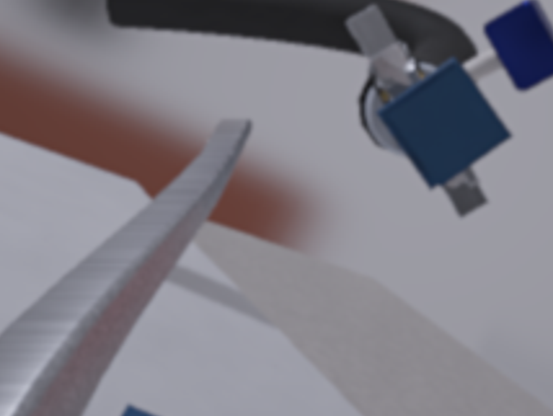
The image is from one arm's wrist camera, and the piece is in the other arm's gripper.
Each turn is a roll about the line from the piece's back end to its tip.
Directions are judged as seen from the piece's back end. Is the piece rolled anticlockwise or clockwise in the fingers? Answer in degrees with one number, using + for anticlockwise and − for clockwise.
-5

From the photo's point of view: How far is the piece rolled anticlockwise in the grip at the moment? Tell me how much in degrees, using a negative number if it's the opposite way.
5

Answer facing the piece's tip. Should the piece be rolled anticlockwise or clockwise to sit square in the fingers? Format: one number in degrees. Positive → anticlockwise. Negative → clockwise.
-5
